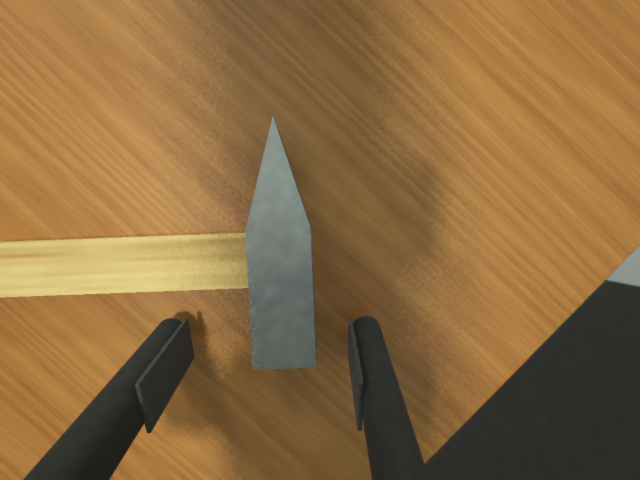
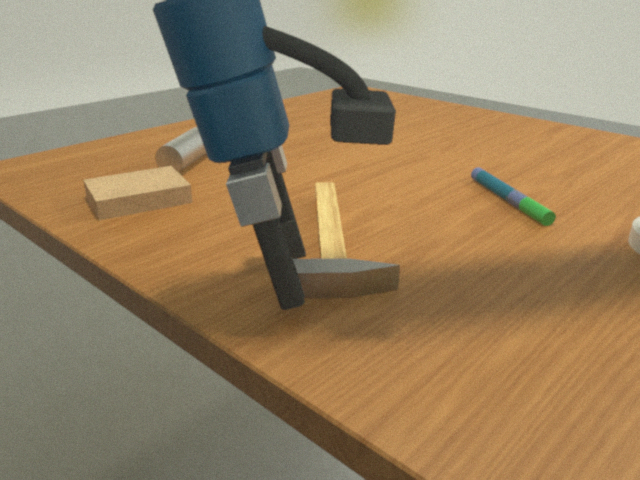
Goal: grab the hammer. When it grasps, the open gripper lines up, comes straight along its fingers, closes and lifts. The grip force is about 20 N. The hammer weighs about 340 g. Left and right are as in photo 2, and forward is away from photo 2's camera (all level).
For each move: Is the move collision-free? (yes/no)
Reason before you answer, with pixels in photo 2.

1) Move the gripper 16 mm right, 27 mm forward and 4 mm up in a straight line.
Path of the gripper's tip: (294, 278) to (314, 258)
Height above the table: 8 mm to 11 mm
After 16 mm, a finger hits the hammer at (286, 272).
Answer: no
